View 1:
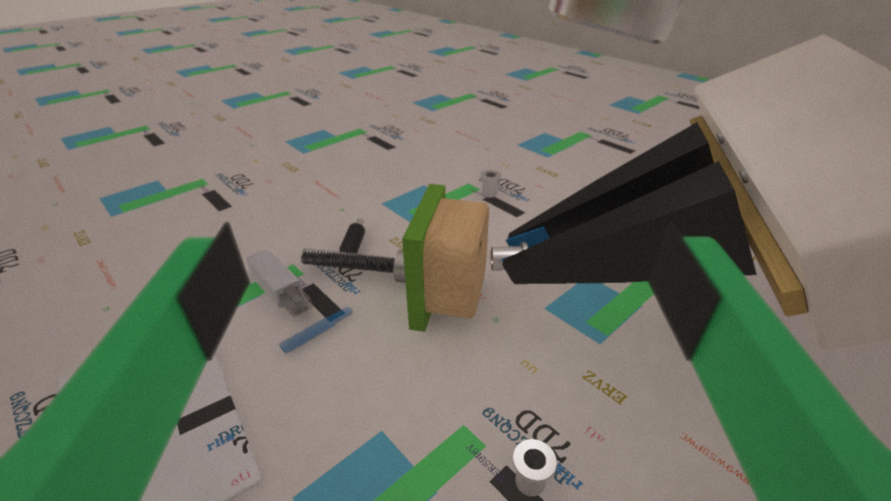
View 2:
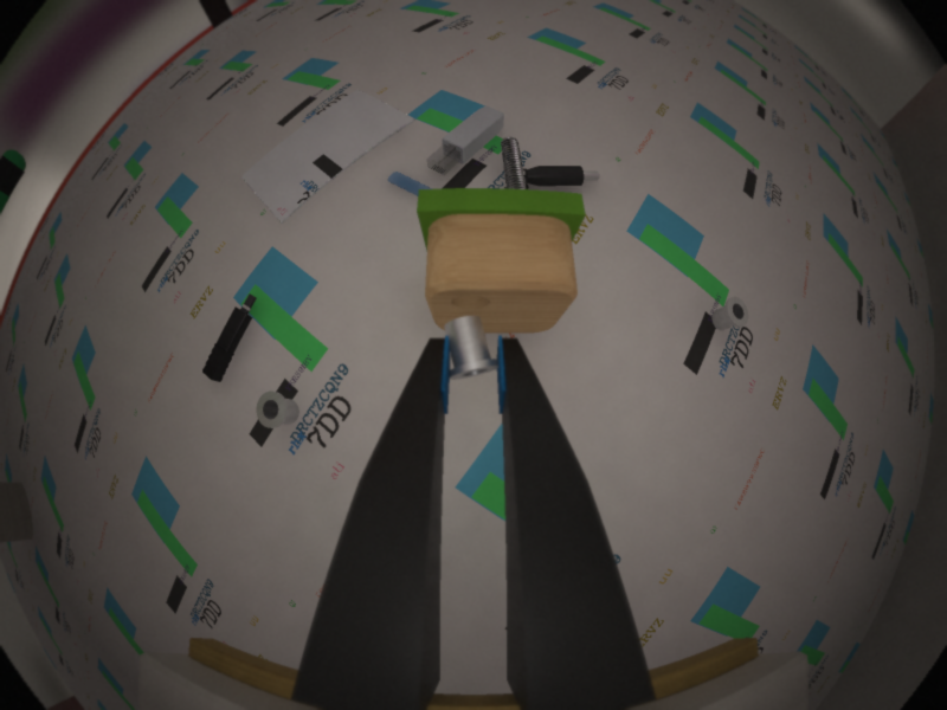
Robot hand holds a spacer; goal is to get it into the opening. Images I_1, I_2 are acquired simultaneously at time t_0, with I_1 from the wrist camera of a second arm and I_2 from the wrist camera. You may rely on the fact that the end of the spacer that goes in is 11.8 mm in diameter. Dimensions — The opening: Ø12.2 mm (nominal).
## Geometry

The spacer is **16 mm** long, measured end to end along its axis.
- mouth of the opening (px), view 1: (479, 251)
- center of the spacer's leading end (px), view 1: (491, 258)
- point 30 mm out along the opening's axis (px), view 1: (541, 259)
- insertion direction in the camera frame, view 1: [-0.98, -0.12, 0.16]
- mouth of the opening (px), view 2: (470, 302)
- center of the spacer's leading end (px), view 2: (462, 322)
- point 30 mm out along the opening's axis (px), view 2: (470, 397)
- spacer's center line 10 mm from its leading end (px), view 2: (469, 353)
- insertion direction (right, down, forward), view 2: [0.00, -0.98, 0.20]
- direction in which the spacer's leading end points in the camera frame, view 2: [-0.24, -0.95, 0.19]
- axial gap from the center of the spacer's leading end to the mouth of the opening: 6.4 mm
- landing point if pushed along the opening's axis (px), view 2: (462, 303)
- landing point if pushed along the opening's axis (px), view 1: (478, 257)

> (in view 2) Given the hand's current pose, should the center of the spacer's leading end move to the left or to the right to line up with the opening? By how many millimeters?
2.5 mm right

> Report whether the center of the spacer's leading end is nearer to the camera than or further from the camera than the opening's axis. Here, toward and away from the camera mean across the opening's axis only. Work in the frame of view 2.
further

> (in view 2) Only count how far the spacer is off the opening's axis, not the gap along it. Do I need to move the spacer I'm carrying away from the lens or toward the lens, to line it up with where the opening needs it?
I need to move it toward the lens.

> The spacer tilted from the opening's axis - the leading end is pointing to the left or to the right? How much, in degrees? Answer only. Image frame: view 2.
14 deg left

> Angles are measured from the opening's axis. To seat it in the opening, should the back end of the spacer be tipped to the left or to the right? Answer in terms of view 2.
left

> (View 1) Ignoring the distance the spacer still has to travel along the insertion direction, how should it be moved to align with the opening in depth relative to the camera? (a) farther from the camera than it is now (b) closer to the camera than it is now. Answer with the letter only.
a
